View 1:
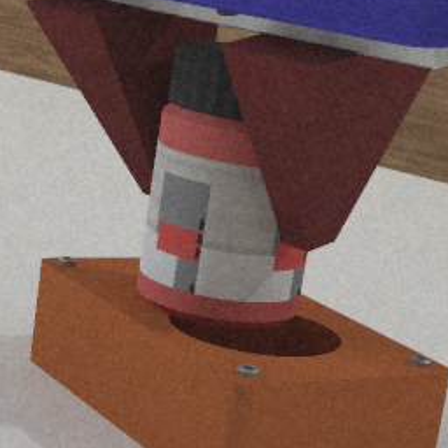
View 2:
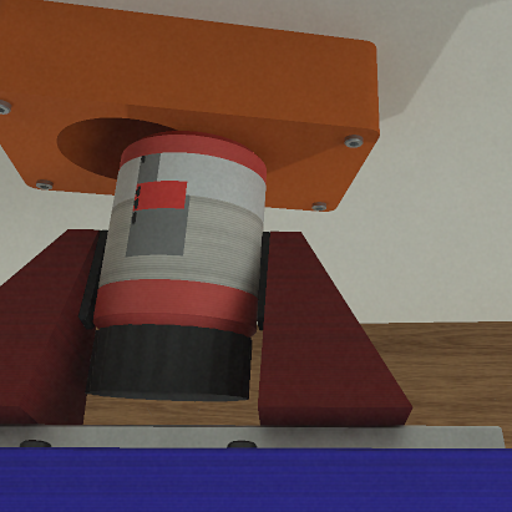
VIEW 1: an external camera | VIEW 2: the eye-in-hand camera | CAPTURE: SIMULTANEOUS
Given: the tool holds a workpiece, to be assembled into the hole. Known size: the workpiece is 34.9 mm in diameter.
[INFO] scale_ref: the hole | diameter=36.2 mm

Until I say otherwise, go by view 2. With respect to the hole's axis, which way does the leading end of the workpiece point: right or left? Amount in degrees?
Right, 0.3°

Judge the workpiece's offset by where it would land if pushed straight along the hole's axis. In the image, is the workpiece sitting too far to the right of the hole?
Yes
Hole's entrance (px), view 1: (254, 328)
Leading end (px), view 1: (215, 306)
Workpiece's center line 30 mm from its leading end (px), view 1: (237, 169)
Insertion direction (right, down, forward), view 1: [-0.13, 0.96, 0.27]
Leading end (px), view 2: (196, 160)
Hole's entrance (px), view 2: (135, 154)
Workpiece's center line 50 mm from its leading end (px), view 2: (171, 374)
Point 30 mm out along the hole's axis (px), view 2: (116, 275)
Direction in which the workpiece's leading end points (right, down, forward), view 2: [0.02, -0.91, 0.42]
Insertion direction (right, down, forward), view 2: [0.02, -0.90, 0.43]
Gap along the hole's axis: 0 mm
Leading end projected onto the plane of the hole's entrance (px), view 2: (196, 158)
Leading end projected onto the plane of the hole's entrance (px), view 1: (215, 307)
